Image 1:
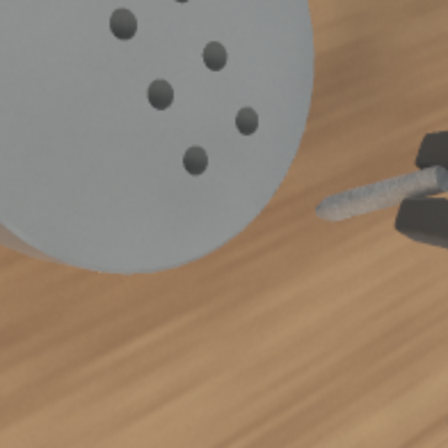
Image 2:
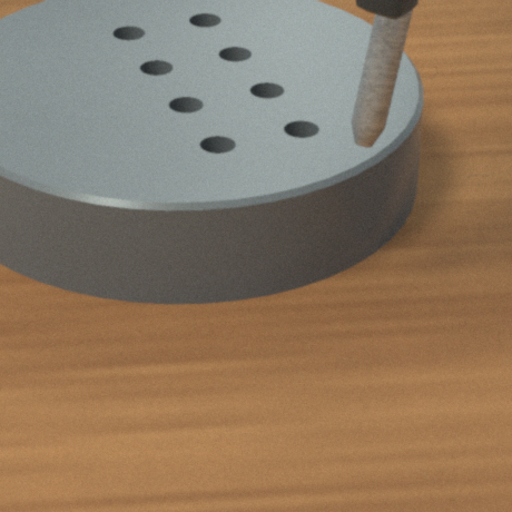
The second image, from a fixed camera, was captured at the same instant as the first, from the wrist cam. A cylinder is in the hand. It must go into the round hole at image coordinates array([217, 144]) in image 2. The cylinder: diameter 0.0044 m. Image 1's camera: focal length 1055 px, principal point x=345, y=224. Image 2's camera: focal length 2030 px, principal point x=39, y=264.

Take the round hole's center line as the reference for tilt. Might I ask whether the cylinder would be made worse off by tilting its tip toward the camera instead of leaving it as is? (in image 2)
Yes

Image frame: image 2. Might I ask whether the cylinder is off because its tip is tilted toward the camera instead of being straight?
Yes

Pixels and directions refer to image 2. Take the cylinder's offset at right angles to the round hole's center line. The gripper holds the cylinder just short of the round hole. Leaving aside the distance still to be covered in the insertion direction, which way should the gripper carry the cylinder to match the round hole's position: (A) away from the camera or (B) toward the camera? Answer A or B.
A

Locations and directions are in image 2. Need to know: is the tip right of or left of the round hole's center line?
Right

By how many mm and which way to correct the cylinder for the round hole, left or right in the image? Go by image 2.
19.2 mm left

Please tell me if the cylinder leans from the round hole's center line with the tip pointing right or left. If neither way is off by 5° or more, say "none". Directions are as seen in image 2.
Left

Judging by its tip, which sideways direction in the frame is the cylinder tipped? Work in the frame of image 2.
Left

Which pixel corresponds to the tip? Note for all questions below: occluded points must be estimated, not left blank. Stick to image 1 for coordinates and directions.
x=319, y=211

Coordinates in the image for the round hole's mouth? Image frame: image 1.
x=195, y=160

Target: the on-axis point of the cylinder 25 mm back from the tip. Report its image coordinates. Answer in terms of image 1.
x=435, y=180

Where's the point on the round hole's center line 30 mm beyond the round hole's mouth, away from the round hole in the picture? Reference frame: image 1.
x=314, y=165

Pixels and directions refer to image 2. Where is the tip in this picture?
x=363, y=144

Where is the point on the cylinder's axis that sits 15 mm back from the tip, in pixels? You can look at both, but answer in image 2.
x=389, y=32

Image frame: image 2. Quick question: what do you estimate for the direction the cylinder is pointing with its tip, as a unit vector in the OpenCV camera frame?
[-0.16, 0.92, 0.35]

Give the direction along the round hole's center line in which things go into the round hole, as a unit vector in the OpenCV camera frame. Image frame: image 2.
[0.04, 0.84, 0.54]

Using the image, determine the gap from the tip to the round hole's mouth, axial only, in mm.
7.1 mm

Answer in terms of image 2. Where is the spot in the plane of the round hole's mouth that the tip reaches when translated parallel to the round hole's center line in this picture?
x=360, y=191

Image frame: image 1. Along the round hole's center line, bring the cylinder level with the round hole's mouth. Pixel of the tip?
x=293, y=209

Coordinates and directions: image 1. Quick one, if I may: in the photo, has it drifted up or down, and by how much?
Down, 7.1 mm

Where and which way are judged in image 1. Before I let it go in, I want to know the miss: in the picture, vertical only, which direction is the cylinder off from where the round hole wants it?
Down
